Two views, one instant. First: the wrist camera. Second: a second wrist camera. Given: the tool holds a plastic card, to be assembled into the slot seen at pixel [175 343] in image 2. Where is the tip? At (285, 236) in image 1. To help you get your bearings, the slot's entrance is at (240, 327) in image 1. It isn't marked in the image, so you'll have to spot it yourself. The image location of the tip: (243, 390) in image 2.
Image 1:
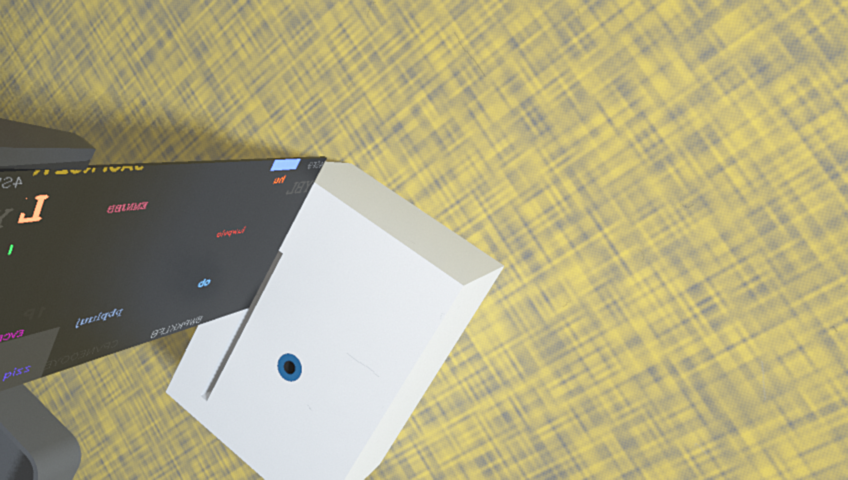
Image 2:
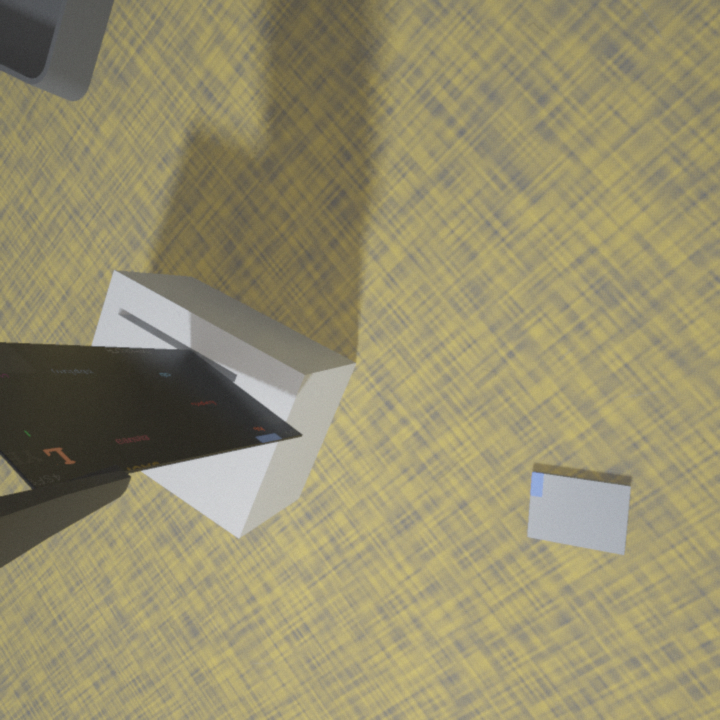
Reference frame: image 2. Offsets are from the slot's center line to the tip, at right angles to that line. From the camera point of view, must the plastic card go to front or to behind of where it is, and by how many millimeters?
To behind, 27.7 mm

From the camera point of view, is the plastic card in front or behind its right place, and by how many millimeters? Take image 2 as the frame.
In front, 27.7 mm

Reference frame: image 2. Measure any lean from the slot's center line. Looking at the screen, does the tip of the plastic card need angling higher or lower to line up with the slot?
Higher

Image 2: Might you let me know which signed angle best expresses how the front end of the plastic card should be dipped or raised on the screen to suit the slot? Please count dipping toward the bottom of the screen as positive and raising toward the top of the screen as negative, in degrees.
-6°

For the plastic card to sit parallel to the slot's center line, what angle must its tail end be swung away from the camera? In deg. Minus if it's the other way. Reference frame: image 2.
-3

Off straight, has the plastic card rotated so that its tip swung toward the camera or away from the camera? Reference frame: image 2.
Toward the camera

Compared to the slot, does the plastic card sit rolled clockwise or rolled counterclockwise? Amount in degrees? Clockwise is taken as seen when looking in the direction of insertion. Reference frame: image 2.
clockwise, 4°

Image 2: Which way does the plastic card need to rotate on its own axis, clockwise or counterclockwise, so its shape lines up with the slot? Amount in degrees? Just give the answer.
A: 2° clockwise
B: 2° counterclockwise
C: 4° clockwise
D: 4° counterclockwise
D

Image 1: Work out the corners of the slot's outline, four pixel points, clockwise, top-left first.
(275, 247), (283, 253), (206, 401), (200, 395)

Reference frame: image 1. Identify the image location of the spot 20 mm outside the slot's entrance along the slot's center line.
(194, 342)

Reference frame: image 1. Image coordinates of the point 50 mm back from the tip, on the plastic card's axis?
(134, 267)

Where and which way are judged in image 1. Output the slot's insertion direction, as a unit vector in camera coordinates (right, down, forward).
[0.36, -0.08, 0.93]

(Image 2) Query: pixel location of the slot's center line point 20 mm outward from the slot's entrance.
(132, 346)

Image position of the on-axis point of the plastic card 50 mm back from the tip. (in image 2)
(117, 398)

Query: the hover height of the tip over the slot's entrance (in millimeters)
3.1 mm

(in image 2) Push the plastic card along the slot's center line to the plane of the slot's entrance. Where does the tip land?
(248, 389)

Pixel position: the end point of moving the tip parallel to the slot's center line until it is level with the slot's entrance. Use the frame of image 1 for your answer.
(291, 235)
